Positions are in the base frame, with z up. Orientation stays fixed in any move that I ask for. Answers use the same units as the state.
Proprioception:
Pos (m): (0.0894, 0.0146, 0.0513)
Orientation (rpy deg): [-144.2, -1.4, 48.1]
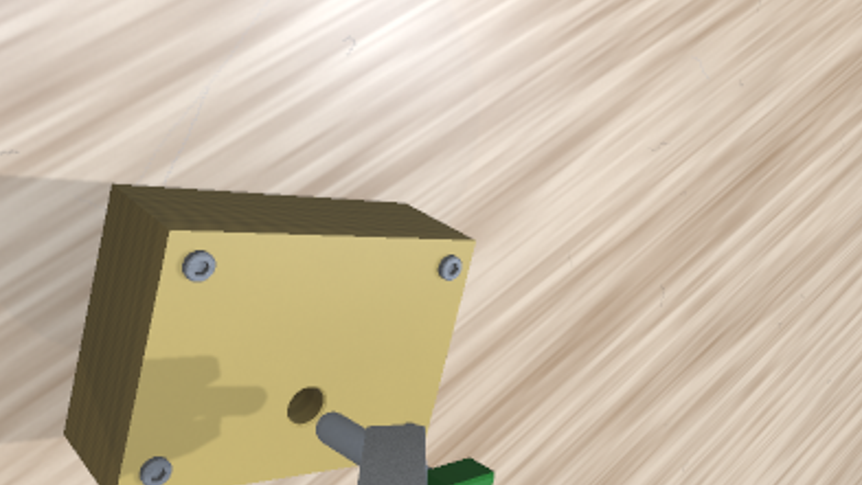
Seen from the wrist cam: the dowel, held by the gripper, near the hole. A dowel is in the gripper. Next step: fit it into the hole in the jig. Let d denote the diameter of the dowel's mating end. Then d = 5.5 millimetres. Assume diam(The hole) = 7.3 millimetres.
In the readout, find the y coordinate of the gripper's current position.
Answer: 0.0146

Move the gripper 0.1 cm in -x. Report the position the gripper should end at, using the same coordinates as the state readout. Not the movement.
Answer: (0.0884, 0.0146, 0.0513)

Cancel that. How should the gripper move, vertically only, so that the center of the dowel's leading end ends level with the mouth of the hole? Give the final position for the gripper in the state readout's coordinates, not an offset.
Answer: (0.0894, 0.0146, 0.0413)
